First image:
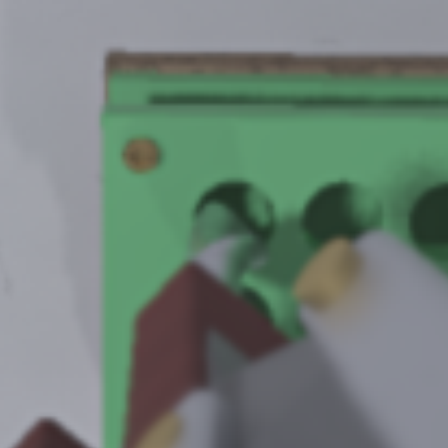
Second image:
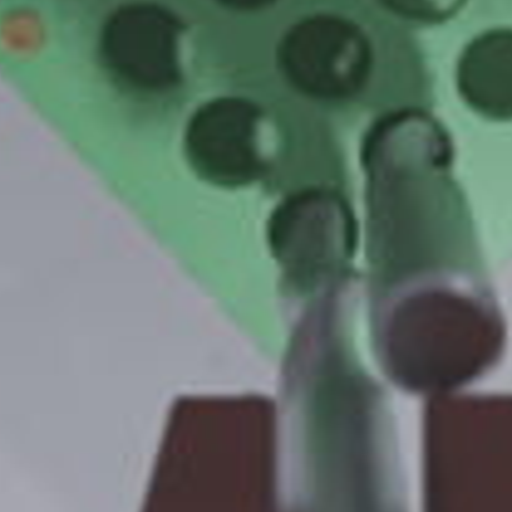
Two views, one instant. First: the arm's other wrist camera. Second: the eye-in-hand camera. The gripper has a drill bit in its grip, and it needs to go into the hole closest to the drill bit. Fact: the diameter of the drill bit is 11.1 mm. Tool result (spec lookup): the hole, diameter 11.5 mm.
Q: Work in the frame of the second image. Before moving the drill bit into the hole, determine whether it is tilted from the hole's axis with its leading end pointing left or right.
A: Left

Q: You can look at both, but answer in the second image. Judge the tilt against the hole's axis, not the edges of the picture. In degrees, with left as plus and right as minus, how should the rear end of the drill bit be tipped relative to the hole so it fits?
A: +3°

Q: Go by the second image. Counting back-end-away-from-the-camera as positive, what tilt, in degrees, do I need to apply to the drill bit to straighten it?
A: -5 degrees

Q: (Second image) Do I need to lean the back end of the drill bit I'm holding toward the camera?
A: Yes.

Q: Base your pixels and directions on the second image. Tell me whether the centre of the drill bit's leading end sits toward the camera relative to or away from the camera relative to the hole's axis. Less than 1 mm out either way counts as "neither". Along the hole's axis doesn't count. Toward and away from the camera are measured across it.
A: neither
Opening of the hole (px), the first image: (234, 220)
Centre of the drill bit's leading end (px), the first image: (231, 235)
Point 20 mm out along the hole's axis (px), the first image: (240, 266)
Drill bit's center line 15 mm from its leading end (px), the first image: (224, 268)
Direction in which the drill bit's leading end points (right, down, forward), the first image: [0.07, -0.22, 0.97]
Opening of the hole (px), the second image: (313, 233)
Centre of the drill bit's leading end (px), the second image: (322, 238)
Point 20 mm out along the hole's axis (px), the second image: (309, 281)
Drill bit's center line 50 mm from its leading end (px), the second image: (337, 432)
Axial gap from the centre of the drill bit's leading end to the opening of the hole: 3.4 mm
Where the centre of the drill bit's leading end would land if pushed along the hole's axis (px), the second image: (323, 230)
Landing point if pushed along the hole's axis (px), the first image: (230, 228)
